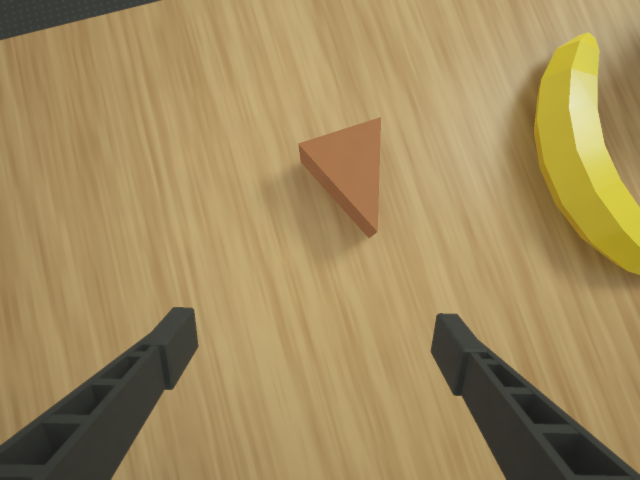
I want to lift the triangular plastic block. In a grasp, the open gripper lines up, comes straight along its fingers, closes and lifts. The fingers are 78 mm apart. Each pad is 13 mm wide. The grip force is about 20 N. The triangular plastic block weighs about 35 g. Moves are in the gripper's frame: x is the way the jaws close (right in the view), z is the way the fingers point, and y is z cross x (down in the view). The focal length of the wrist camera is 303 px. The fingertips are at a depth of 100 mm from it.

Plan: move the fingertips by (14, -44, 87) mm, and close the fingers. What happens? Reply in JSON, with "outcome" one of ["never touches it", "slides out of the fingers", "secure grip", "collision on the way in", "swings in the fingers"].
{"outcome": "secure grip"}

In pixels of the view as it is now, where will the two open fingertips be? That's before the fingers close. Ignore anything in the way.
(274, 170) and (414, 174)
